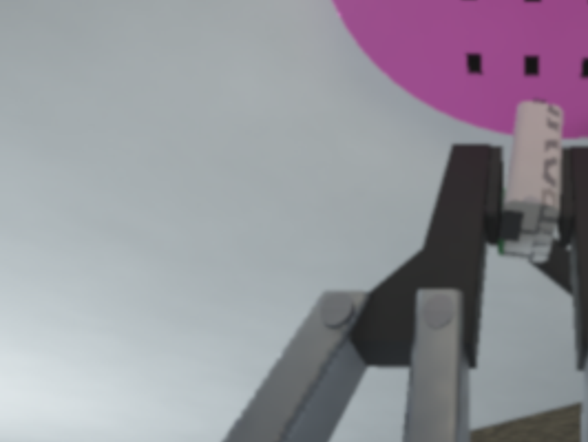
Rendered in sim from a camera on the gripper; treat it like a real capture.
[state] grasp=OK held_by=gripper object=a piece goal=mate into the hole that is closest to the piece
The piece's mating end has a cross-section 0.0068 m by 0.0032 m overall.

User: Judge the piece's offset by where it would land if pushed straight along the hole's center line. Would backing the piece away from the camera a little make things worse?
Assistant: No
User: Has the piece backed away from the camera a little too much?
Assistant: No
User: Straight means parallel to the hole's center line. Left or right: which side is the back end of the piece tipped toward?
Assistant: Left
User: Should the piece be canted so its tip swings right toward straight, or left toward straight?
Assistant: Left
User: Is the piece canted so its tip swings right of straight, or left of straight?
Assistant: Right
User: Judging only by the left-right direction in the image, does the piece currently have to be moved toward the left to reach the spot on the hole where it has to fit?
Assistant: Yes
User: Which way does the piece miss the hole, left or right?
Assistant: right
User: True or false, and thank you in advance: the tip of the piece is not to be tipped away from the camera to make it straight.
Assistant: True
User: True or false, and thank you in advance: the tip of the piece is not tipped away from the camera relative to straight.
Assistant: False
